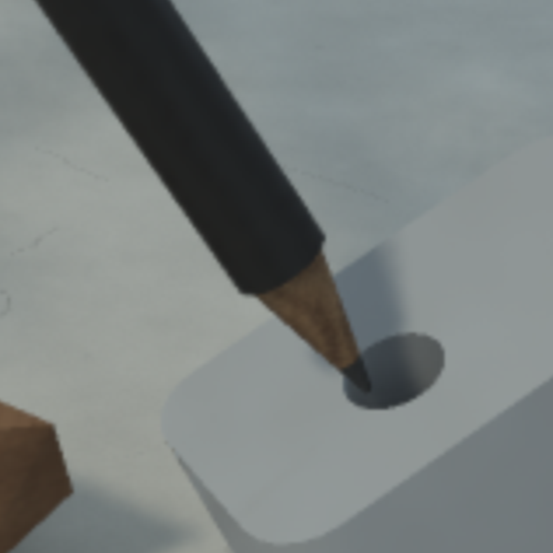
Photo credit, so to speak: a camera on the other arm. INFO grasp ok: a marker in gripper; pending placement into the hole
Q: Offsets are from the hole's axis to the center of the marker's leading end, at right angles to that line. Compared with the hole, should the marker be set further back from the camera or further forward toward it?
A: Further back

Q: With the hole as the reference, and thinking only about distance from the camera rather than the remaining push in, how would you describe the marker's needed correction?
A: Further from the camera

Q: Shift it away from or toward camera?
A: Away

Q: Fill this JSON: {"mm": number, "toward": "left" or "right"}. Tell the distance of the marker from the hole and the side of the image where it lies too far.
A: {"mm": 4, "toward": "left"}

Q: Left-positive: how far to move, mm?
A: -4 mm

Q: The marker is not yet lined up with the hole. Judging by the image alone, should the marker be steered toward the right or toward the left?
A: Toward the right

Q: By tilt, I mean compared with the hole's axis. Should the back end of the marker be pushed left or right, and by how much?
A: Right, 8°

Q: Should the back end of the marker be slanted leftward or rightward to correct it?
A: It should be slanted rightward.

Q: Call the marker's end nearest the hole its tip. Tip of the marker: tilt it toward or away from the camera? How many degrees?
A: Away, 11°
